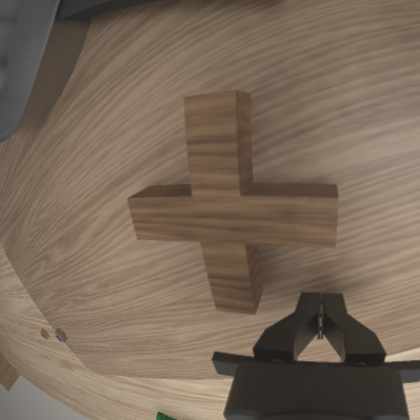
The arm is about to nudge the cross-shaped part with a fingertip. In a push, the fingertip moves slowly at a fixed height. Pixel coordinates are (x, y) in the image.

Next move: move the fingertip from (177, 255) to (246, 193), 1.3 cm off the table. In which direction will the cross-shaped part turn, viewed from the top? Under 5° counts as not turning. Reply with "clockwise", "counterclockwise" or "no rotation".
no rotation
